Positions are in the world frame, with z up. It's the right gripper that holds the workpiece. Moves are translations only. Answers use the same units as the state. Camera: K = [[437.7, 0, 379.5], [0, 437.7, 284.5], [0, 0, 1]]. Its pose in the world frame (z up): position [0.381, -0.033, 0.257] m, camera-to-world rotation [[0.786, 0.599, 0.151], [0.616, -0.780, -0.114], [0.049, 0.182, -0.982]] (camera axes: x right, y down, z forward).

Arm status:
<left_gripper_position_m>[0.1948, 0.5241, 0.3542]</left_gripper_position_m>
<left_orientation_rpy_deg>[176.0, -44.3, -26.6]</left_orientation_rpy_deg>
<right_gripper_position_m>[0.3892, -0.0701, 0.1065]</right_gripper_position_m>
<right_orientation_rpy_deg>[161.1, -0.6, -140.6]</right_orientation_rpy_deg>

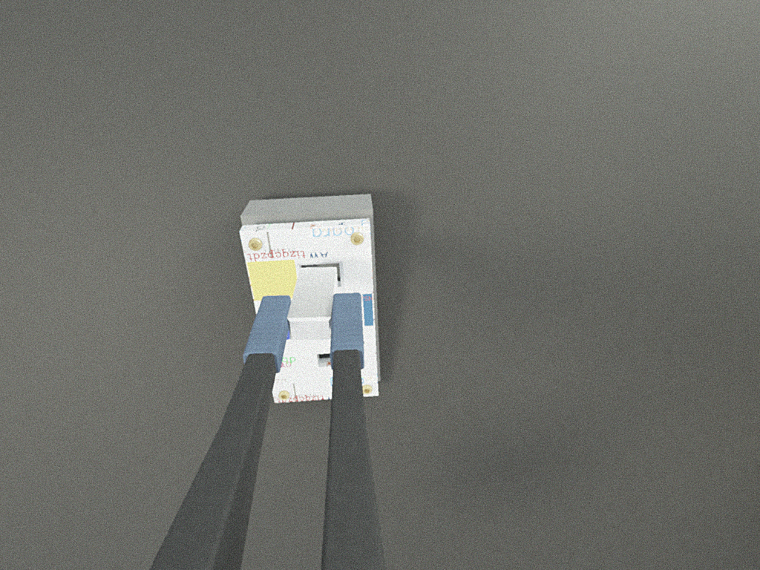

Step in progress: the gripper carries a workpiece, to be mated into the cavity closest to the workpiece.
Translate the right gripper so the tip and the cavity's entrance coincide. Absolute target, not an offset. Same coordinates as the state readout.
[0.3903, -0.0725, 0.0947]

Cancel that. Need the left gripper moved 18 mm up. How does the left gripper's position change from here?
[0.0000, 0.0000, 0.0180]
